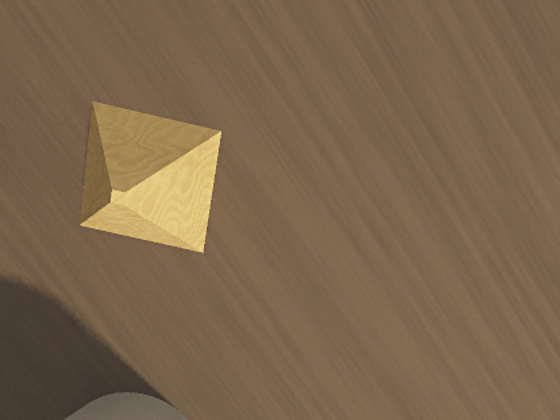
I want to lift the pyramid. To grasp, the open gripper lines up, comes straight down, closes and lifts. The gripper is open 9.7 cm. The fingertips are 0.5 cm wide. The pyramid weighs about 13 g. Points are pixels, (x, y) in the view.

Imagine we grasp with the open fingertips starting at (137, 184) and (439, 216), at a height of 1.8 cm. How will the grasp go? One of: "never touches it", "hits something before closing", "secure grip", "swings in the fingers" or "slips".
hits something before closing
